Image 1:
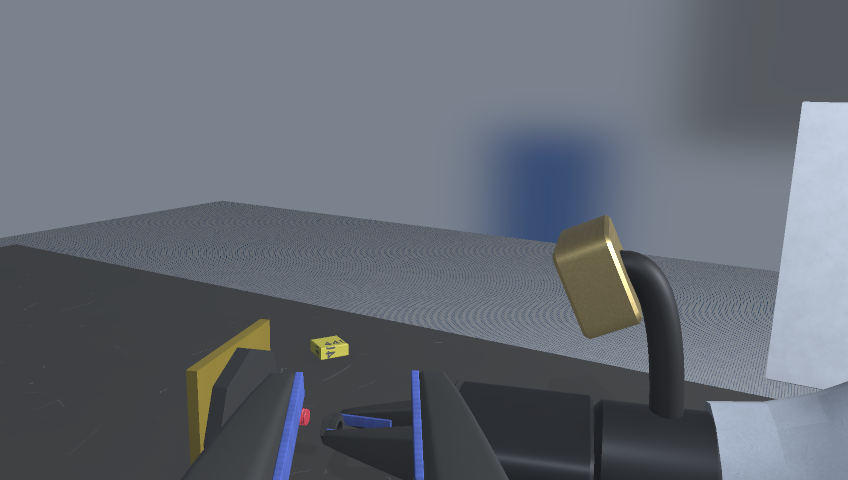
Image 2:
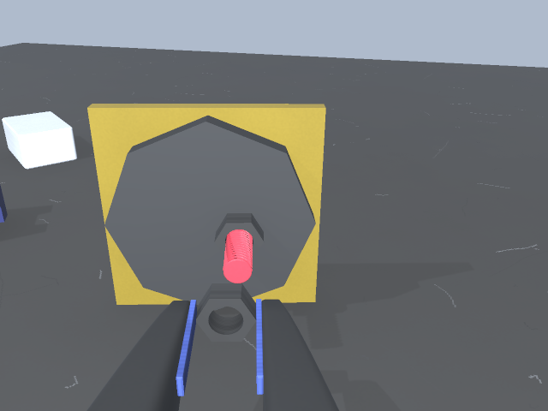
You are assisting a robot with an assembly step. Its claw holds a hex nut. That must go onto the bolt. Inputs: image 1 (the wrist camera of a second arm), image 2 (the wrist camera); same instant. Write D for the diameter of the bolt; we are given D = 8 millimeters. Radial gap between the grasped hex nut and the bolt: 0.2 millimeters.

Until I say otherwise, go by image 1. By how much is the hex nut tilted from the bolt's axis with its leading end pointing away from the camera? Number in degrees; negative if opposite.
1

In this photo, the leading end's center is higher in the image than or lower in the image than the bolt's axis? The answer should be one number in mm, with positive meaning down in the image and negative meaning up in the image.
4
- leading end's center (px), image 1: [325, 428]
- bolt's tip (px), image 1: [307, 417]
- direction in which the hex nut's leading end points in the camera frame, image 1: [-0.97, -0.07, 0.23]
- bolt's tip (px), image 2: [237, 271]
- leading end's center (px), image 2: [227, 303]
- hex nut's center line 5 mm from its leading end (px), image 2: [226, 316]
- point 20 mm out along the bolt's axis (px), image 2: [235, 318]
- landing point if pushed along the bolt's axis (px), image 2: [229, 281]
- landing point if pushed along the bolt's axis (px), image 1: [305, 425]
